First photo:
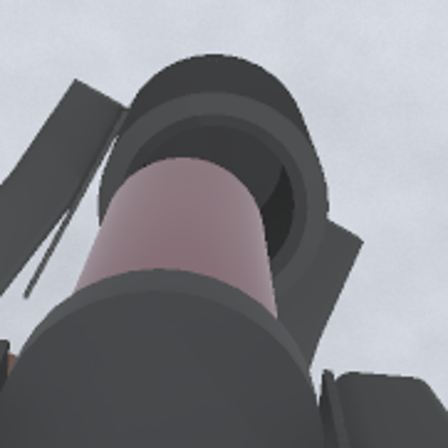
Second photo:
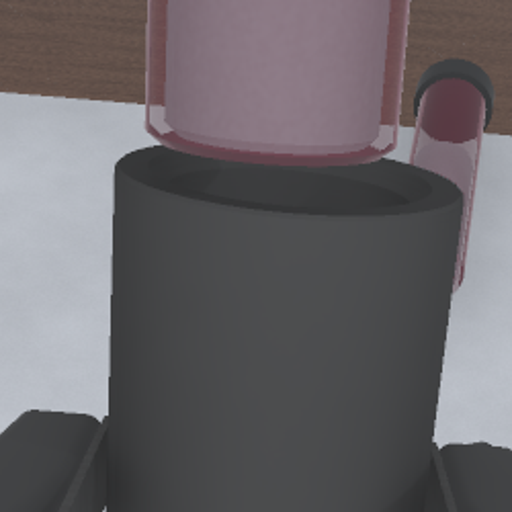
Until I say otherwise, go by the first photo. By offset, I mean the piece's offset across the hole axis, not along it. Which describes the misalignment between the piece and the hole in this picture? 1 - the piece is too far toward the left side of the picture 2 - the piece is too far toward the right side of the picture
1
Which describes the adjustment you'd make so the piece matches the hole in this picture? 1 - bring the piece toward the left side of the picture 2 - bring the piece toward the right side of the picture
2
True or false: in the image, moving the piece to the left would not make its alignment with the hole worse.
False
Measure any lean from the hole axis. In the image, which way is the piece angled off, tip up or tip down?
Tip down
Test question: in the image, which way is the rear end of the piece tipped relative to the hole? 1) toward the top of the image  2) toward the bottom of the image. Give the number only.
1
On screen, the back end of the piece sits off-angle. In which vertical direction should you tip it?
Down
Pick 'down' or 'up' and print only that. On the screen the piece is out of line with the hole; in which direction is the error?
down
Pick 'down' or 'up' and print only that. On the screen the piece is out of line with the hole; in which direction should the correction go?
up
